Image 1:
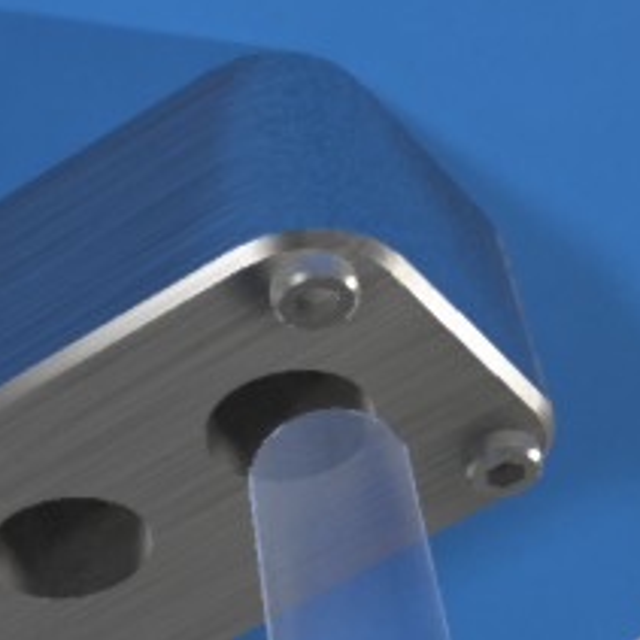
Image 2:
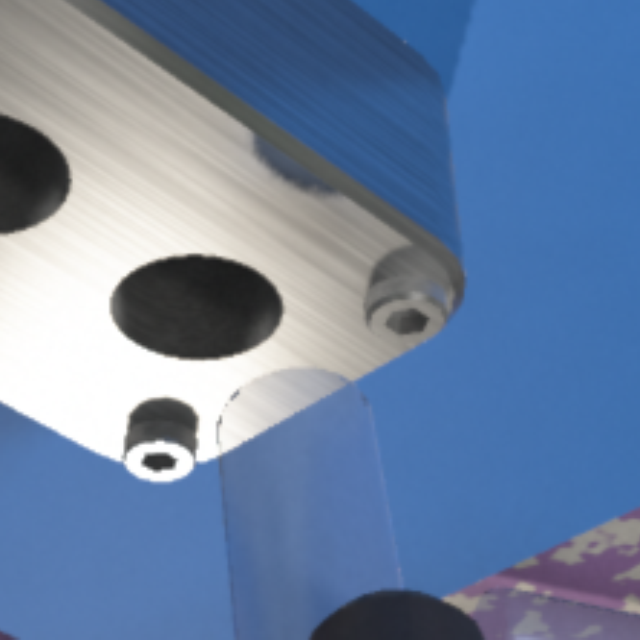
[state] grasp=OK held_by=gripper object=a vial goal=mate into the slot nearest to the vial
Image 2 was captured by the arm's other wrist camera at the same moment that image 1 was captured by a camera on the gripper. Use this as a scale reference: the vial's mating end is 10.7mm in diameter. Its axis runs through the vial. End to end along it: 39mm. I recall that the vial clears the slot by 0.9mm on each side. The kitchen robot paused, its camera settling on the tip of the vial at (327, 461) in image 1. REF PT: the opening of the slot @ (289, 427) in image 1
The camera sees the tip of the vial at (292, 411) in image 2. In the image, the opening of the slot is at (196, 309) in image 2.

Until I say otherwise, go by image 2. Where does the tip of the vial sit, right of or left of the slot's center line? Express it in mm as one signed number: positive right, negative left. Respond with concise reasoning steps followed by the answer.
Tip at (292, 411), slot at (196, 309)
Gap along the axis ≈ 8.2 mm
Pushed straight in, it lands at (291, 312)
Its miss has a component of 95.1 px right
Scale that way ≈ 13.99 px/mm
Offset = 95.1 / 13.99 = 6.8 mm
=> 6.8
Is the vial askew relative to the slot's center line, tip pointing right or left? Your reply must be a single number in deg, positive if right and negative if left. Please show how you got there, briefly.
Tip at (292, 411)
10 mm back along its center line: (310, 544)
If it were straight, that would be at (294, 547)
The difference has a component of 15.9 px right
At about 15.77 px/mm, that's 15.9 / 15.77 = 1.0 mm
Its back end leans asin(1.0 / 10) = 6° that way, so its tip points left
=> -6
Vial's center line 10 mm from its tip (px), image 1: (349, 585)
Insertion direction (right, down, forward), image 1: [-0.14, -0.58, 0.80]
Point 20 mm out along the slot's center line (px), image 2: (186, 571)
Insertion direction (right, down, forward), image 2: [-0.01, -0.65, 0.76]
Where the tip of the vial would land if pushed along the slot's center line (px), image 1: (310, 364)
